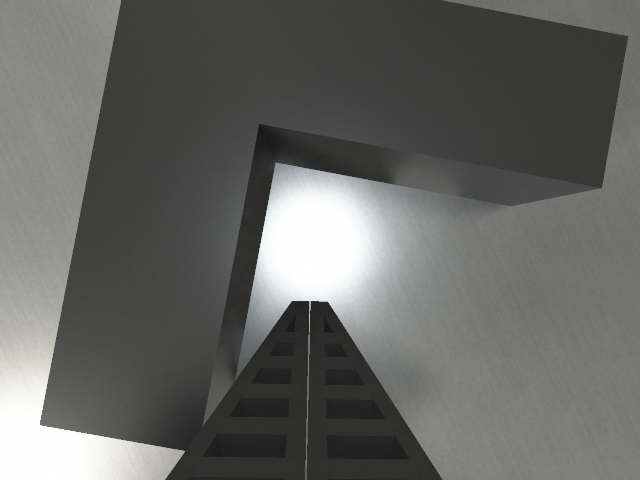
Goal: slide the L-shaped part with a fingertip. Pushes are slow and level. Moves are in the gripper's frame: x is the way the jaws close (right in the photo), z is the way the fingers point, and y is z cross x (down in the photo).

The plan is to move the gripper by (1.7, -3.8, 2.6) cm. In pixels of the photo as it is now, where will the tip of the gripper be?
(394, 101)

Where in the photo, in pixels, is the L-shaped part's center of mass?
(288, 165)

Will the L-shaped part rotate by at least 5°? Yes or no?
Yes
